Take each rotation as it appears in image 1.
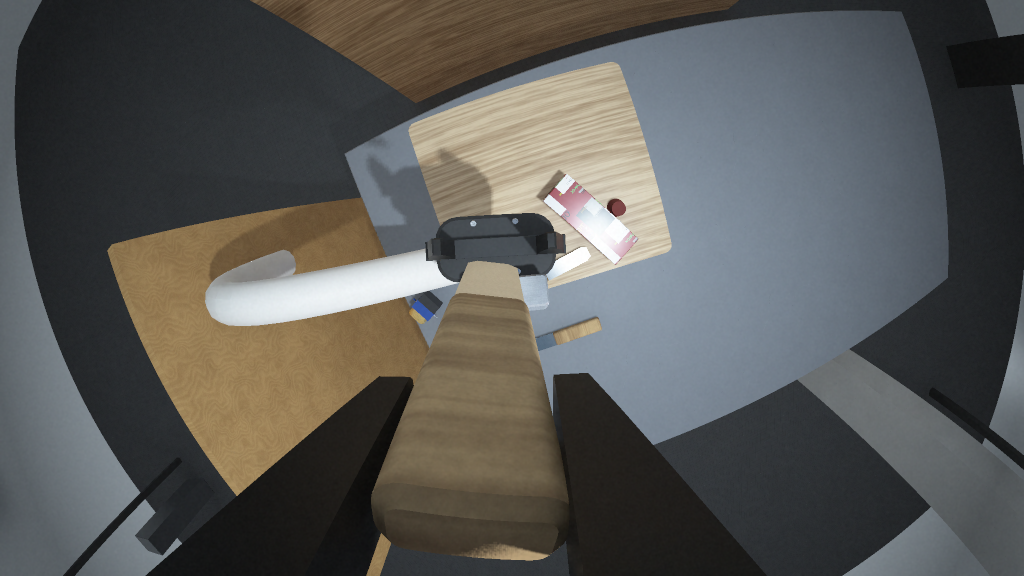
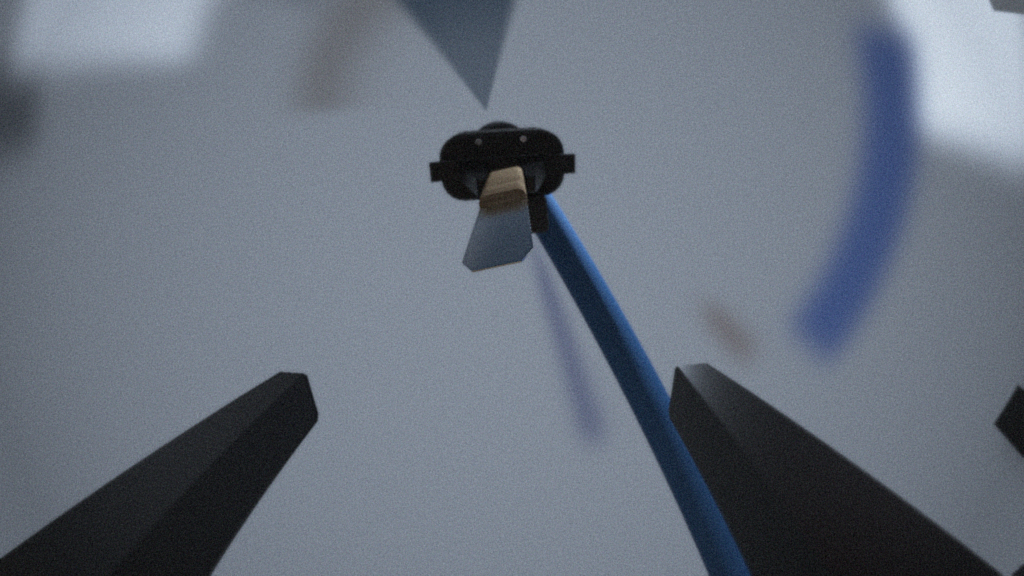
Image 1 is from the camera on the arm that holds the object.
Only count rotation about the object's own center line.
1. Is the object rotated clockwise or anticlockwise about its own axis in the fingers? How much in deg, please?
10° clockwise
